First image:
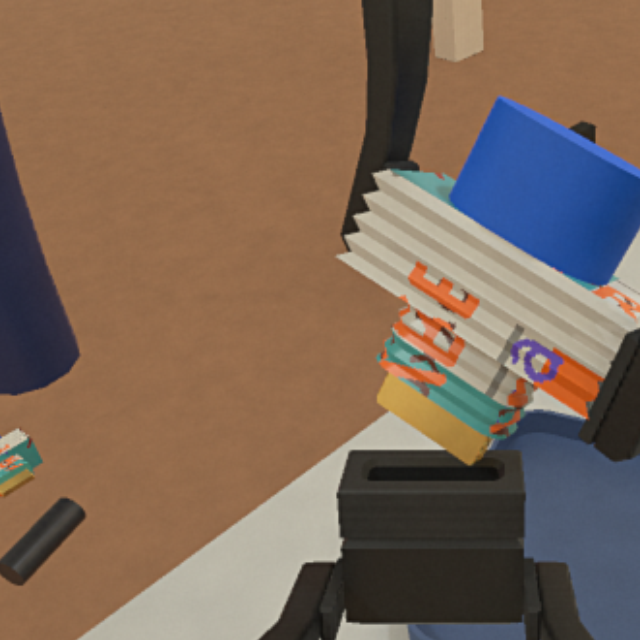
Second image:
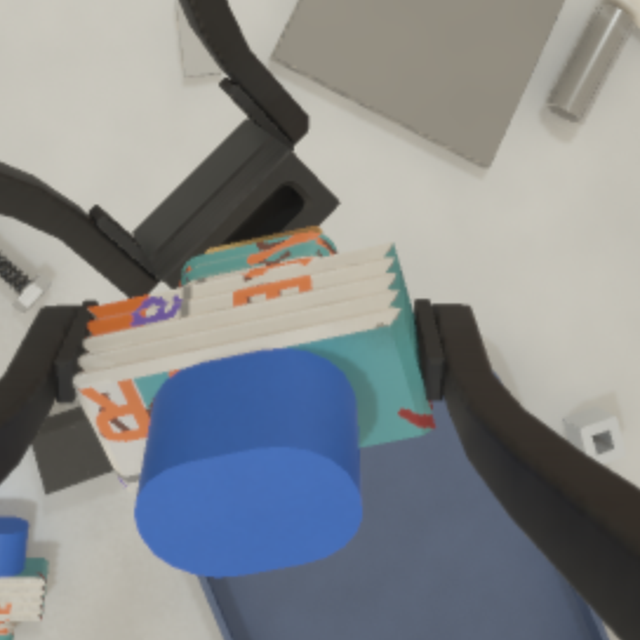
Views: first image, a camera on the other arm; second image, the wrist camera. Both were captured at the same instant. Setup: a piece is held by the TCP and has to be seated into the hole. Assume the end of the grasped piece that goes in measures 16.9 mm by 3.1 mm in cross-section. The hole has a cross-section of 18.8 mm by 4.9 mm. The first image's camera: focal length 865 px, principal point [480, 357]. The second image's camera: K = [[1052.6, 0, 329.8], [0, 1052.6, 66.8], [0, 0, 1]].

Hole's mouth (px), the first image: [433, 469]
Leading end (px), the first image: [426, 430]
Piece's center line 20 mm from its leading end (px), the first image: [492, 308]
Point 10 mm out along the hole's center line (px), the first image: [431, 406]
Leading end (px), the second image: [265, 245]
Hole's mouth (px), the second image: [254, 241]
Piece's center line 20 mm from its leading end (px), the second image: [258, 347]
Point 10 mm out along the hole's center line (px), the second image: [276, 264]
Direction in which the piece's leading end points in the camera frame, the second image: [-0.02, -0.47, 0.88]
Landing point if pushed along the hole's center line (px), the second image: [250, 229]
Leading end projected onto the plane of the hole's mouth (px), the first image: [427, 475]
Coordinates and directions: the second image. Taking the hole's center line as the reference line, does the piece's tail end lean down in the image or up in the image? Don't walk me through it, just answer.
Down
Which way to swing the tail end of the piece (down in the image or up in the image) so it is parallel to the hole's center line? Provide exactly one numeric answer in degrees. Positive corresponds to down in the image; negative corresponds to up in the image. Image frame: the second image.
-18
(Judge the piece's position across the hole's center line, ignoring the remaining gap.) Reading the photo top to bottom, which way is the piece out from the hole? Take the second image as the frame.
Toward the top
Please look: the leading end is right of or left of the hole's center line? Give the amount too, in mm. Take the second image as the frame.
0.6 mm left
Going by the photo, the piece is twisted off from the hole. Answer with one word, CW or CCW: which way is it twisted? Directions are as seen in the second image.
CW
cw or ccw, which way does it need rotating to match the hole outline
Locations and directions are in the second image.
ccw
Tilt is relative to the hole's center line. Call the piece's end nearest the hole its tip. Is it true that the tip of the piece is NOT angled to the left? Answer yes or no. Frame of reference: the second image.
yes
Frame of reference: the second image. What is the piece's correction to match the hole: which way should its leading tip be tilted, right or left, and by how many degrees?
Left, 19 degrees
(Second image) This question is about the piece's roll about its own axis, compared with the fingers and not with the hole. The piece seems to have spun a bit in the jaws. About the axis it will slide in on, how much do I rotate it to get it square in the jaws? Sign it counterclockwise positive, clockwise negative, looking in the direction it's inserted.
-15°
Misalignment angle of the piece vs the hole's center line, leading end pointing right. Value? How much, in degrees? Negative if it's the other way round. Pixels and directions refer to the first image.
-27
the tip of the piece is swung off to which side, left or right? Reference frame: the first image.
left
